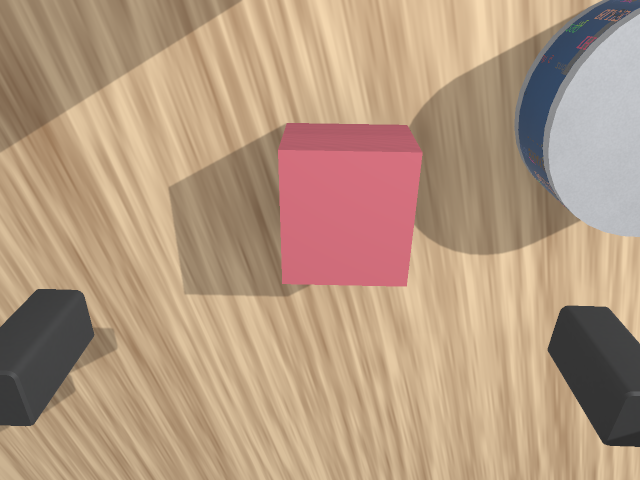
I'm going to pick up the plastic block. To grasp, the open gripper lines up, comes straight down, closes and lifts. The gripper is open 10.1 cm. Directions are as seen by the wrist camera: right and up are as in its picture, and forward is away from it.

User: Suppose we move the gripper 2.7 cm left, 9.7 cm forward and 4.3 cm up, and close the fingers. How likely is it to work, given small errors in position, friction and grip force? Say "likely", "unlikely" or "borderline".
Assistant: unlikely
